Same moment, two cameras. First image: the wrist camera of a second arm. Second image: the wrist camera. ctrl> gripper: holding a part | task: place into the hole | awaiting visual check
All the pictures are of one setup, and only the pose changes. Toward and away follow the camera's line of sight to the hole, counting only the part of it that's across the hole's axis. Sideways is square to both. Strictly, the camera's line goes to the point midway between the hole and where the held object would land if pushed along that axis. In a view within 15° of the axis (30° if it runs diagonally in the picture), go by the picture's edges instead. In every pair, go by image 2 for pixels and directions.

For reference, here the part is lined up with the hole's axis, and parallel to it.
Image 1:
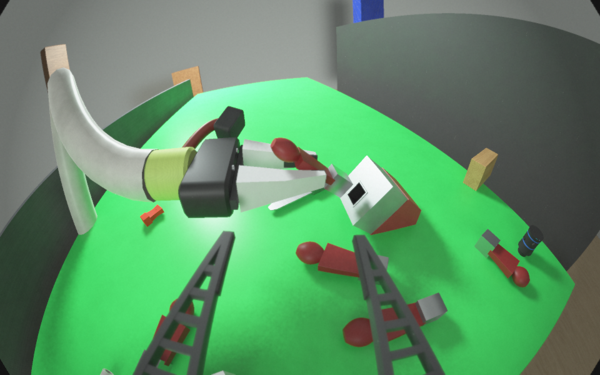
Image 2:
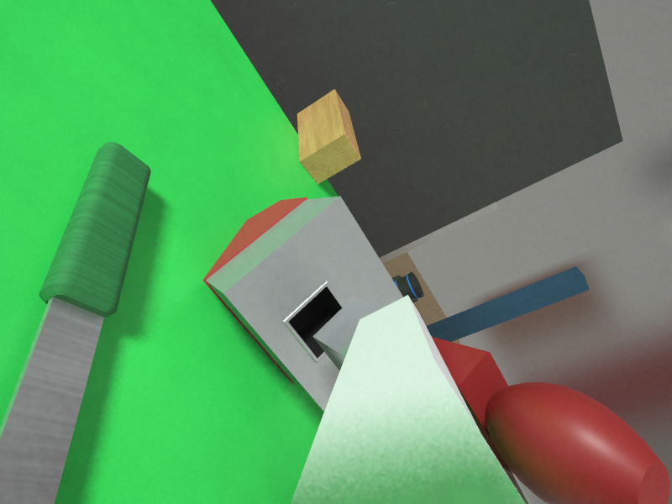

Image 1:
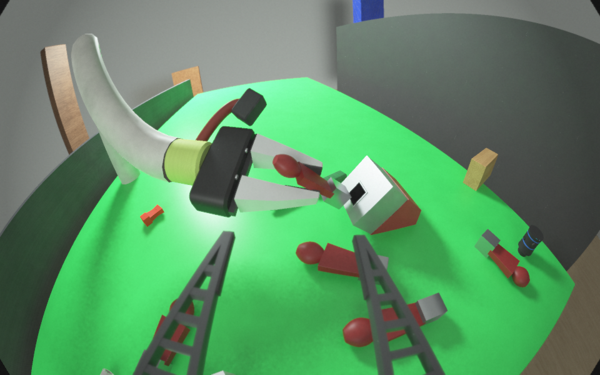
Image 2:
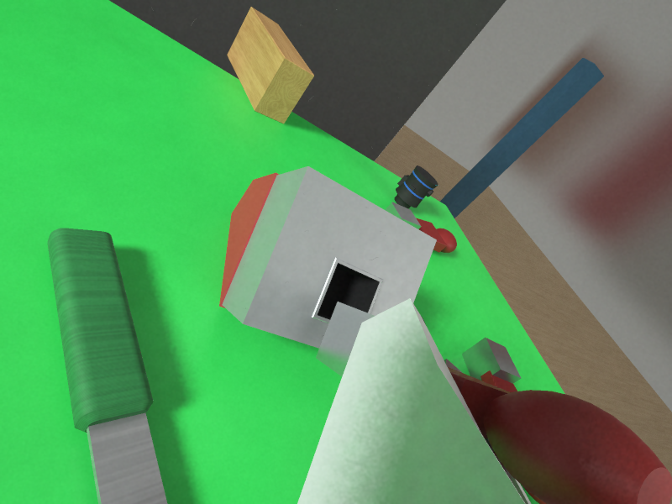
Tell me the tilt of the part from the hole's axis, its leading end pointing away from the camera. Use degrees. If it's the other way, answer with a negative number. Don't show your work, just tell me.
-1
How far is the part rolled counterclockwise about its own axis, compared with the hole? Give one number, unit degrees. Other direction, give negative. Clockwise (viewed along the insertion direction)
0
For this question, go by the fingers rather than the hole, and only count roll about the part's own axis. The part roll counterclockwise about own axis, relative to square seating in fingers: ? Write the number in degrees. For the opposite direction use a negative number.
29
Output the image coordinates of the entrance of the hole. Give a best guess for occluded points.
(349, 297)
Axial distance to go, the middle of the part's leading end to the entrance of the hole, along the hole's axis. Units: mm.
10 mm

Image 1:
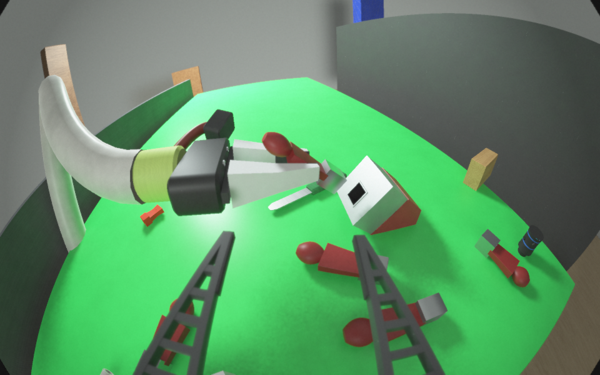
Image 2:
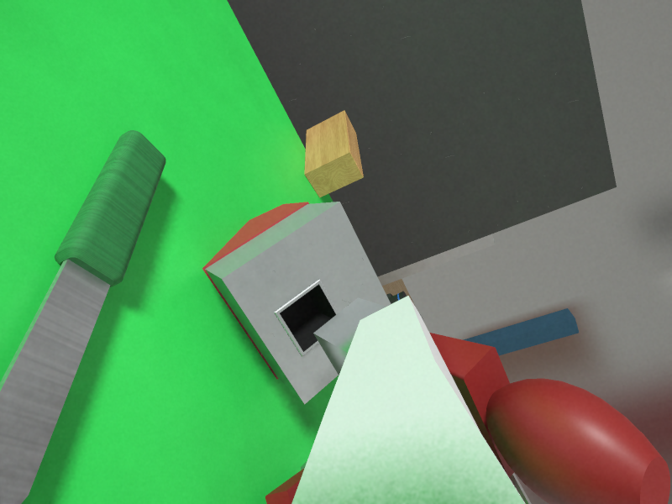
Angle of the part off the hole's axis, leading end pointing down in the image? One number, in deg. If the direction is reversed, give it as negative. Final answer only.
0
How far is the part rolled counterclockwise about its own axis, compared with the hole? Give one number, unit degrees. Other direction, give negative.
0
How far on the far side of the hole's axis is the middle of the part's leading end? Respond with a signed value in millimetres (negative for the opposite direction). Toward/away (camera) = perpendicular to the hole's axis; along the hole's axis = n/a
0
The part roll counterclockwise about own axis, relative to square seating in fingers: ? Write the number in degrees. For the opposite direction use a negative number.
-6
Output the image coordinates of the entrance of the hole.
(311, 317)
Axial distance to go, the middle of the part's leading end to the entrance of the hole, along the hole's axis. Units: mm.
30 mm
